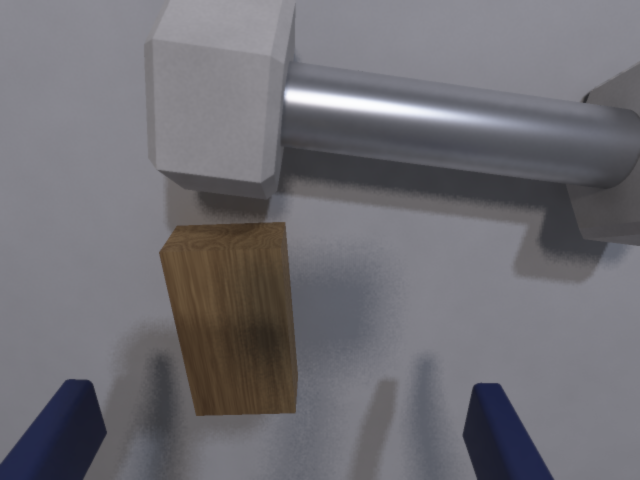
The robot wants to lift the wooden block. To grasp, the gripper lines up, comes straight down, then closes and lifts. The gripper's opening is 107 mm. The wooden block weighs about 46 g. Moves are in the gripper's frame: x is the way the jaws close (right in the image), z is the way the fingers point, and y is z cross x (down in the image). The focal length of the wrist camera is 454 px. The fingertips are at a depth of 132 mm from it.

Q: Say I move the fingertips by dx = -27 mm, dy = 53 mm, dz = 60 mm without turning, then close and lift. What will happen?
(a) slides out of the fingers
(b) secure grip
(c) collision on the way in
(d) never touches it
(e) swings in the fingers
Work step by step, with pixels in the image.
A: Open fingertips: (121, 390) and (353, 392)
Their height above the table: 6 mm
Way in: clear.
The fingers overlap it by 16 mm from their tips.
Width at the pads: 42 mm
Once gripped, the pads press on it head-on.
Weight: about 46 g
Center of mass: (238, 323), 38 mm horizontally from the middle of where it's gripped
The pads can hold that.
Answer: b

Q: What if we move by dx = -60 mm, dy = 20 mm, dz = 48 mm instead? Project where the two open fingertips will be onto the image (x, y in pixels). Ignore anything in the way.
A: (12, 350) and (276, 352)

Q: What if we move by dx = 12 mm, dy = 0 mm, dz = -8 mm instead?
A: (131, 432) and (518, 435)

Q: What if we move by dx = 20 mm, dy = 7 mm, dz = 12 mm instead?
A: (182, 396) and (514, 399)
